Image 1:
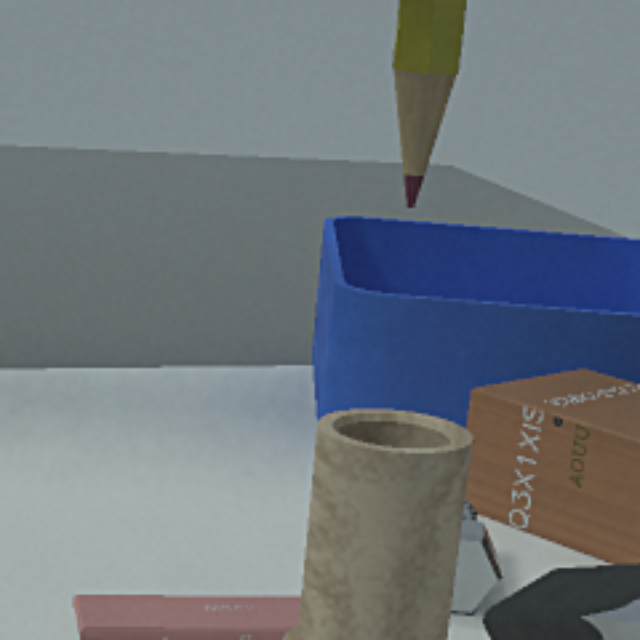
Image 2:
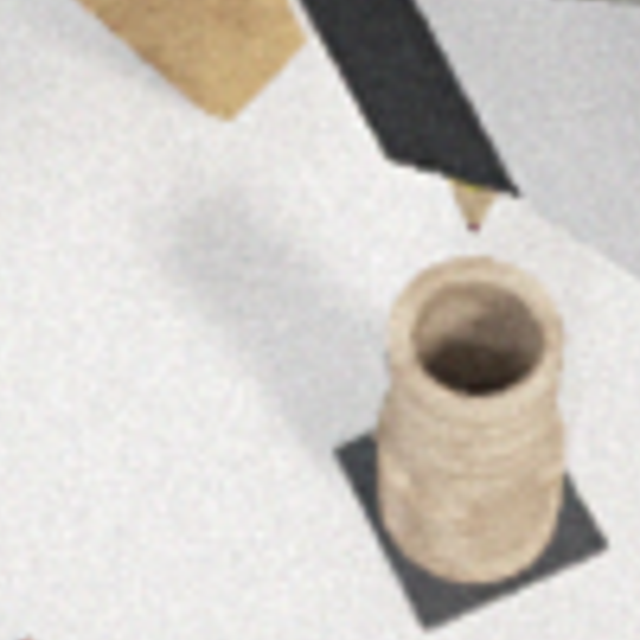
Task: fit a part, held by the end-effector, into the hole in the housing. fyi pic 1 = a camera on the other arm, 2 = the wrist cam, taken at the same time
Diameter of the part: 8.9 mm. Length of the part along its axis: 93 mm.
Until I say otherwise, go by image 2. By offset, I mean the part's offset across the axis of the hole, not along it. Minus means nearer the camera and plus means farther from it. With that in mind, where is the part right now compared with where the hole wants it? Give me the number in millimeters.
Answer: -1.5 mm

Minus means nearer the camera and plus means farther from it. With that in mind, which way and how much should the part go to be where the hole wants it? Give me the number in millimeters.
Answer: +1.5 mm
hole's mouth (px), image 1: (395, 430)
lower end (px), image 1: (410, 207)
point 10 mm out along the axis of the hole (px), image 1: (403, 353)
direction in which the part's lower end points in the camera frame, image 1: [-0.08, 0.93, 0.37]
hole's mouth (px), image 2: (475, 333)
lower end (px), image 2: (474, 231)
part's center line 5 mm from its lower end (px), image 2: (474, 207)
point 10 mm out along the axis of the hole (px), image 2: (477, 294)
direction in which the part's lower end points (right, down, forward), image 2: [0.17, 0.57, 0.81]
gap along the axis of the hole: 27.8 mm
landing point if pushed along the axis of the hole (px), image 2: (469, 345)
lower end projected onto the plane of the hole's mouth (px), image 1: (386, 426)

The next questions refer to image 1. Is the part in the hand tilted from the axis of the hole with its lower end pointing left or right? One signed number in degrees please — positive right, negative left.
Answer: +0.1
